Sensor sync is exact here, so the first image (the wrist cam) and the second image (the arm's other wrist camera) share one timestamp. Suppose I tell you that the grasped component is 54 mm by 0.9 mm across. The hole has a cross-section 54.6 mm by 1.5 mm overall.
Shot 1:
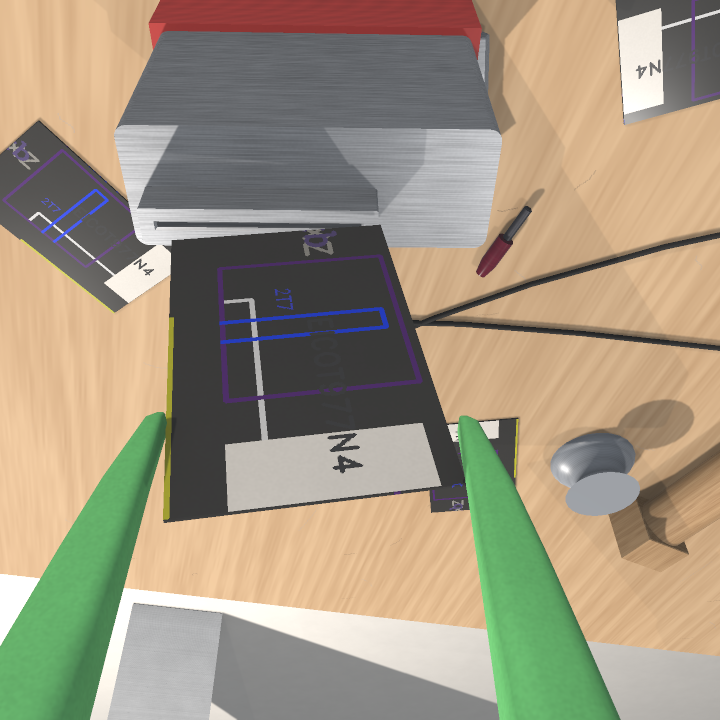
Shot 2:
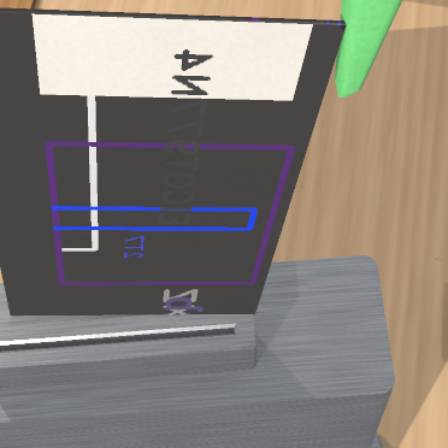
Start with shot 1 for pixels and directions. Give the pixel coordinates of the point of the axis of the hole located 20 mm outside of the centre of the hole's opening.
(252, 271)
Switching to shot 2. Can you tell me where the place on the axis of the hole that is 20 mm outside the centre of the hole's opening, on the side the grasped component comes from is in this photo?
(100, 296)
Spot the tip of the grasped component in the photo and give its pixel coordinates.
(135, 313)
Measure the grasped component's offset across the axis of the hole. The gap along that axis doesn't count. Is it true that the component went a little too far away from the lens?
Yes
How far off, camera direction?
1.1 mm too far from the camera.
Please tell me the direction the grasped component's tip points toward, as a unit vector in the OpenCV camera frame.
[-0.12, 0.40, 0.91]
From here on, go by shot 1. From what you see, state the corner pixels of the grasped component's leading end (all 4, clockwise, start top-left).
(177, 239), (375, 224), (375, 227), (177, 242)
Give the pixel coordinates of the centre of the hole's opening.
(259, 226)
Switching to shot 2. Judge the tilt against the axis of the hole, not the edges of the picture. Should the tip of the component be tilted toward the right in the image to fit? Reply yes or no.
yes
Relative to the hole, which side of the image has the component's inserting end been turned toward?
Left
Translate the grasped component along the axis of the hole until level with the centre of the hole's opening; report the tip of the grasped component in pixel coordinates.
(138, 326)
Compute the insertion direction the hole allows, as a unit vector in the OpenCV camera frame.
[0.03, 0.38, 0.92]
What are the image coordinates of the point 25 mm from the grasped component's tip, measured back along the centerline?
(138, 253)
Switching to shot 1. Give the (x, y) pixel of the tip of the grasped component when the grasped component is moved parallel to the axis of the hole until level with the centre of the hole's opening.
(279, 219)
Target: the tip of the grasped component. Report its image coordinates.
(277, 233)
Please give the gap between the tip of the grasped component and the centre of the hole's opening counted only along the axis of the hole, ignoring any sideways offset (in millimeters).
6.6
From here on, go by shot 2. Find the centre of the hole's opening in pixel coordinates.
(114, 338)
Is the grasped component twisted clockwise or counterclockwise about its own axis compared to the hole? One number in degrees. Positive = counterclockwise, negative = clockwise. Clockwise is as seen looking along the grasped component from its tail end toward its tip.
0
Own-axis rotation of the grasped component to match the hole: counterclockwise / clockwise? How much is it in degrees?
0°
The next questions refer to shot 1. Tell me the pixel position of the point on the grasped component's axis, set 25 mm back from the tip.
(286, 292)
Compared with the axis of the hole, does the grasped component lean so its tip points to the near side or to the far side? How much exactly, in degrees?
2° to the far side
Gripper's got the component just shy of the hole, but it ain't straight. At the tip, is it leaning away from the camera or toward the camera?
Away
